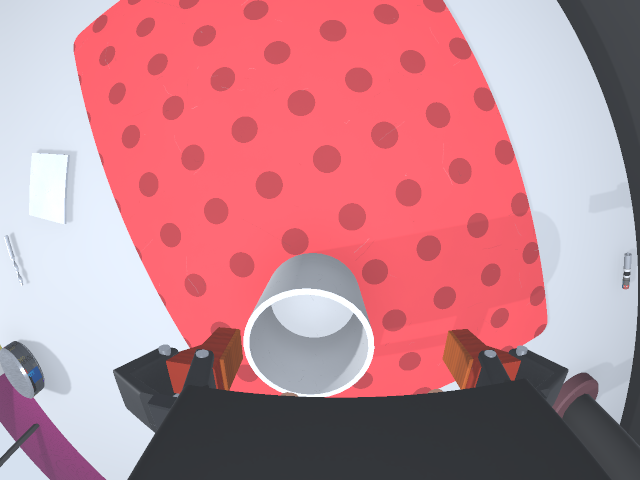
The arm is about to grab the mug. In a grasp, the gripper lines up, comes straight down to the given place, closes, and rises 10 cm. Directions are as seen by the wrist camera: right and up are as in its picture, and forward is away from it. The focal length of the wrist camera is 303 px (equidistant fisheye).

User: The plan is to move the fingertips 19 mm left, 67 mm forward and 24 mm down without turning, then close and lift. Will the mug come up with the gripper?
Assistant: Yes.

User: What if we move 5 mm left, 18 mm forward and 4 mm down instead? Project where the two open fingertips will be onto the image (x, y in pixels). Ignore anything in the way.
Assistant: (242, 338) and (421, 341)

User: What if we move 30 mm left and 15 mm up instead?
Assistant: (175, 306) and (379, 315)

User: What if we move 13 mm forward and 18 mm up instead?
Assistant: (247, 296) and (437, 298)

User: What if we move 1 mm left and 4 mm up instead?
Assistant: (239, 334) and (444, 335)

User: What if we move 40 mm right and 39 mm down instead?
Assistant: (335, 422) and (504, 405)

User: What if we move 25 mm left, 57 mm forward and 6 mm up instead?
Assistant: (225, 301) and (369, 306)

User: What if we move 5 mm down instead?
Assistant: (242, 355) and (443, 355)

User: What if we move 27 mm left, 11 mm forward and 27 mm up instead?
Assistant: (190, 276) and (381, 282)
